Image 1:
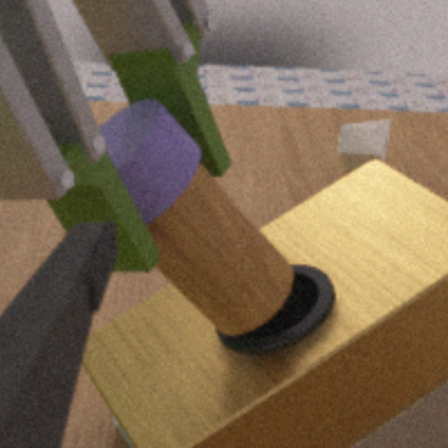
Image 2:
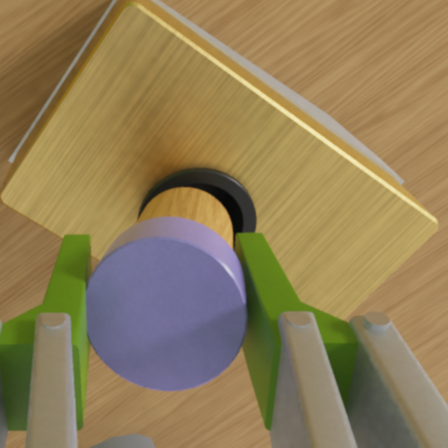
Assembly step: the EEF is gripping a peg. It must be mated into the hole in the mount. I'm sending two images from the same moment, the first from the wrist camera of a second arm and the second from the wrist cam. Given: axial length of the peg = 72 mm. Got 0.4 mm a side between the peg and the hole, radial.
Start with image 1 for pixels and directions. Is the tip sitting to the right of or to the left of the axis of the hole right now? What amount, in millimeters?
Left, 4.0 mm
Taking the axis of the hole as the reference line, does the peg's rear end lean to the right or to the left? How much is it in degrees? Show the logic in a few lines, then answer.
Tip at x=256, y=299
50 mm back along its center line: x=158, y=195
If it were straight, that would be at x=197, y=172
The difference has a component of 45.4 px to the left
At about 3.39 px/mm, that's 45.4 / 3.39 = 13.4 mm
Its rear end leans asin(13.4 / 50) = 16° that way, so its tip points to the right
So: Left, 16°
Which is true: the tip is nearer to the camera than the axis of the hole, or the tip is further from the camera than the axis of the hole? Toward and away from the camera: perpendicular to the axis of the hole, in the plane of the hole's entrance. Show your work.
Image 1: tip at x=256, y=299, hole at x=272, y=304
Image 2: tip at x=185, y=231, hole at x=197, y=225
Let g be the gap along the axis, d the offset away from image 1's camera, and s the offset to the right in image 1
s ≈ -4.0 mm
In image 1 it looks 3.6 mm out along the axis: 0.81 g + 0.58 d = 3.6
In image 2 it looks -4.3 mm across the axis (right is positive): 0.88 d + 0.47 s = -4.3
Solving: g = 6.4 mm, d = -2.8 mm
So: Nearer
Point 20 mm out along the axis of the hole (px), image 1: x=251, y=257
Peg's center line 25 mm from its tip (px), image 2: x=179, y=254
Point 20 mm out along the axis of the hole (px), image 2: x=203, y=254
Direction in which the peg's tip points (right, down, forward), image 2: [0.19, -0.23, 0.96]
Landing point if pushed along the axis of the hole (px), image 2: x=183, y=222
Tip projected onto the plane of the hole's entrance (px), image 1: x=263, y=314
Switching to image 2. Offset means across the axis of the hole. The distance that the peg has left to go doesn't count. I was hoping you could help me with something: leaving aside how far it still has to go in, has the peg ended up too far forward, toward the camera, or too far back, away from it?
forward
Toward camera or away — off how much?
2.1 mm toward the camera.
